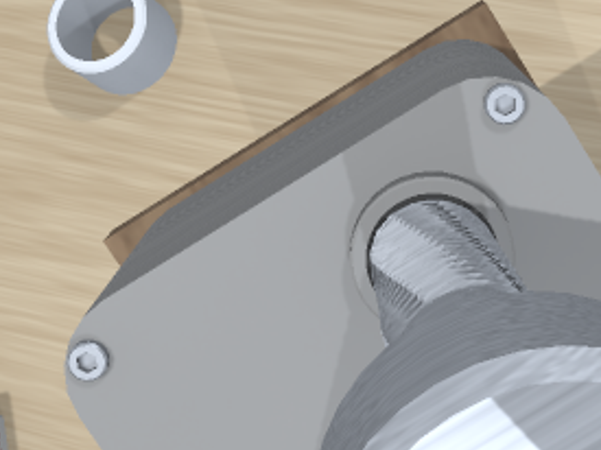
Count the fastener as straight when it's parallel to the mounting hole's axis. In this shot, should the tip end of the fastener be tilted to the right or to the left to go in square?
It should be tilted to the right.
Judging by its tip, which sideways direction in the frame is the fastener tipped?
Left
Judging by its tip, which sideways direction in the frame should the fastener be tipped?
Right
